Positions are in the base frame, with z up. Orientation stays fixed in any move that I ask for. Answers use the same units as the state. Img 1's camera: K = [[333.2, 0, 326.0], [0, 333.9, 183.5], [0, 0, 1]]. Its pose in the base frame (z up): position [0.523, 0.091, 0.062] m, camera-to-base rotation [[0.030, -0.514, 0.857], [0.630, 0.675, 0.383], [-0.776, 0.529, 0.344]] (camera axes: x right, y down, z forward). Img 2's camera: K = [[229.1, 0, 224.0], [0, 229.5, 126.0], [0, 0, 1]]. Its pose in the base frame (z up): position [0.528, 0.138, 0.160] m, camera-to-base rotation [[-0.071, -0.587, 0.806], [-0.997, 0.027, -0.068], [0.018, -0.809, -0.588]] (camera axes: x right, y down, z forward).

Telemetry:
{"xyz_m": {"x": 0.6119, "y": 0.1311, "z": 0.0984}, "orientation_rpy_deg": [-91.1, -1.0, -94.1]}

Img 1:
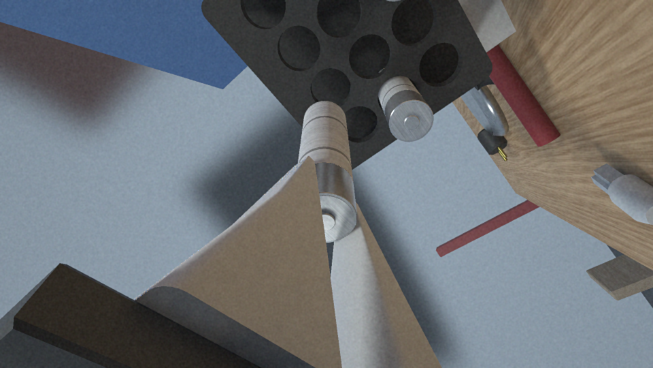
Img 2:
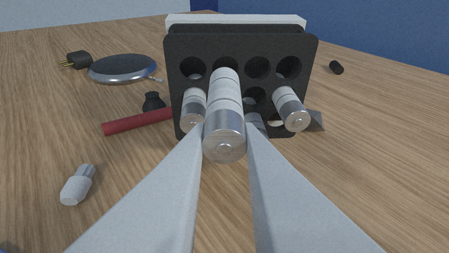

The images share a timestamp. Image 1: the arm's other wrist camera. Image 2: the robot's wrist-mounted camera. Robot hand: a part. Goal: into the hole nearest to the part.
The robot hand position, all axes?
{"x": 0.6119, "y": 0.1311, "z": 0.0984}

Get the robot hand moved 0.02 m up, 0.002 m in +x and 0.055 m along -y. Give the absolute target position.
{"x": 0.6139, "y": 0.0761, "z": 0.1184}
